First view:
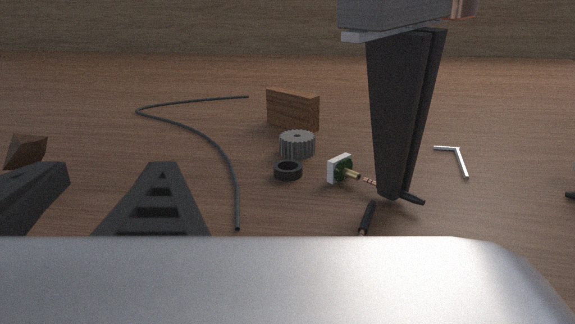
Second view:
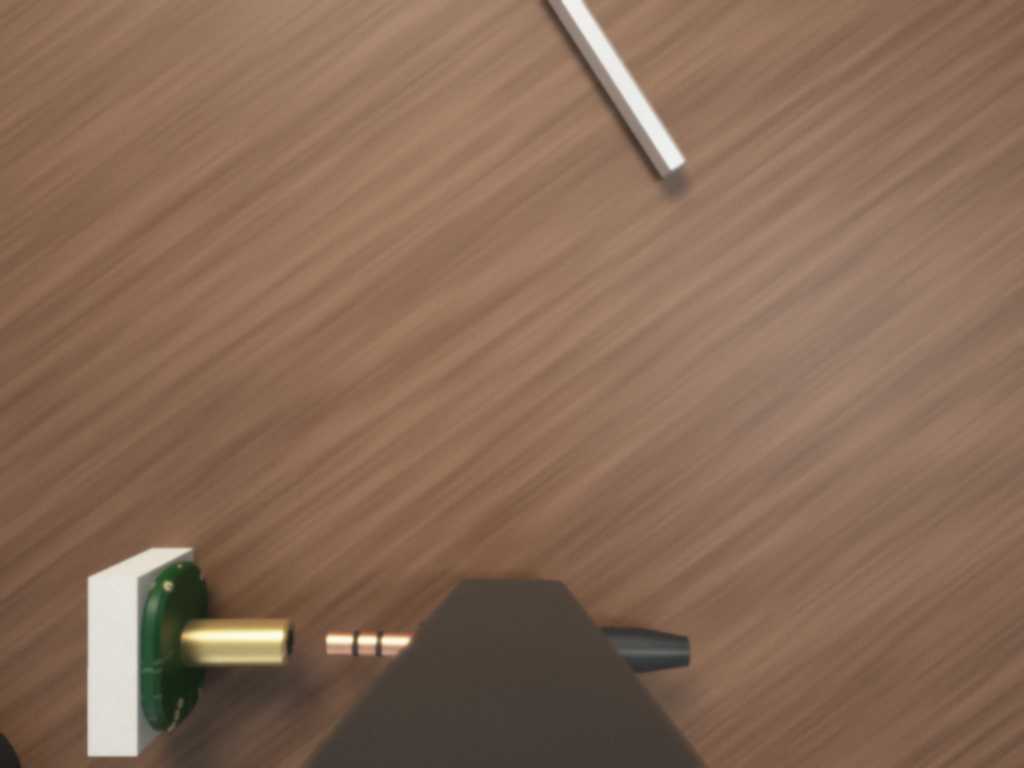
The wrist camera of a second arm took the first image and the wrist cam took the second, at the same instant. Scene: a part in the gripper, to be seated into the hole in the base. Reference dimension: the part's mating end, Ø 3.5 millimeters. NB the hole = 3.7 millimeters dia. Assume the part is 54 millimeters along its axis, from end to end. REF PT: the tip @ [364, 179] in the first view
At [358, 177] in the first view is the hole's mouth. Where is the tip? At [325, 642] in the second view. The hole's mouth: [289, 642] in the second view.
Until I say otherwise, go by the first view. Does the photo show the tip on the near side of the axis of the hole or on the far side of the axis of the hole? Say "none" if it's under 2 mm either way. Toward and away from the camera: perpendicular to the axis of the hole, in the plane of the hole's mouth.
none
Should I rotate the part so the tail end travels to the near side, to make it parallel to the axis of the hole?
no
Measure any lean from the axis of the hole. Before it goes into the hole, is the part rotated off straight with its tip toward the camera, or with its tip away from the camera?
It's rotated with its tip away from the camera.
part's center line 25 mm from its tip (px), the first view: [390, 189]
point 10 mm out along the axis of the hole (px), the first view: [368, 181]
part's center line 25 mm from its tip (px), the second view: [493, 646]
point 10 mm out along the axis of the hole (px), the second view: [356, 642]
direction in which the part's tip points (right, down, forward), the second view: [-1.00, -0.02, 0.01]
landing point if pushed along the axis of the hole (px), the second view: [289, 642]
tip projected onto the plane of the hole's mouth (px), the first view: [358, 177]
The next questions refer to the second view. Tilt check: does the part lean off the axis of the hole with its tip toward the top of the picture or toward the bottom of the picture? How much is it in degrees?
1.5° up
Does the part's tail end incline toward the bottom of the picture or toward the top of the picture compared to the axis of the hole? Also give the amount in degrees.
1.5° down
